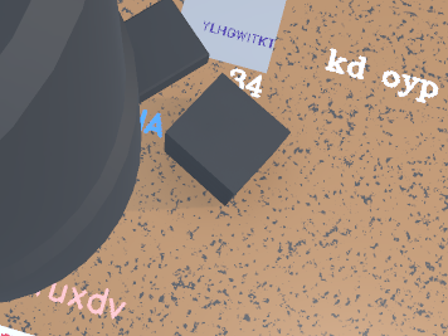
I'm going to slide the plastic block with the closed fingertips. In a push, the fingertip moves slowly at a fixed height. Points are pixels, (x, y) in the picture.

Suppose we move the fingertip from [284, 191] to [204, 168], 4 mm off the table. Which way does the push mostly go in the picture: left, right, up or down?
left

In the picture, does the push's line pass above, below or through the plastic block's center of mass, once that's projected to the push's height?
Below it

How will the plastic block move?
It slides, and turns clockwise by about 25° (seen from above).
